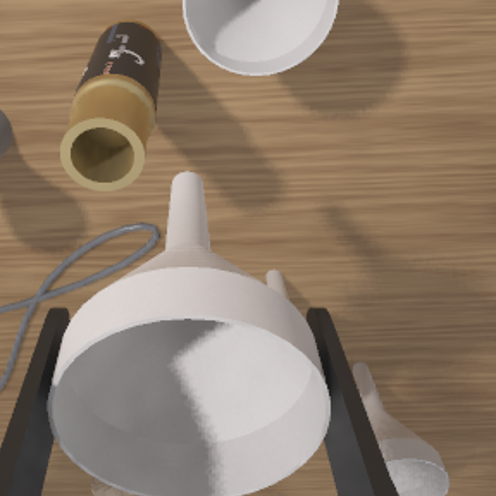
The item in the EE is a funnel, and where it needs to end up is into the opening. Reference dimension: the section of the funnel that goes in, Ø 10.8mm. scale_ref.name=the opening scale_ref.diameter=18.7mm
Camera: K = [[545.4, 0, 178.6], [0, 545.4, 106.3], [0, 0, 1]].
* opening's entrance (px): (102, 155)
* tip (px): (187, 184)
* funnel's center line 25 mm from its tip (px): (187, 244)
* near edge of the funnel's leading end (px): (189, 171)
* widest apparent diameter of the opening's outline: 64 px
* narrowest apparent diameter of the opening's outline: 55 px
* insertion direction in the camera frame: [0.01, -0.43, 0.90]
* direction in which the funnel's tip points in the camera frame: [0.01, -0.43, 0.90]
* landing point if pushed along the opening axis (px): (187, 164)
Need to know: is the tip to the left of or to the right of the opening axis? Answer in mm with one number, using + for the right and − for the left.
+24.8
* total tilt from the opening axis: 0 degrees
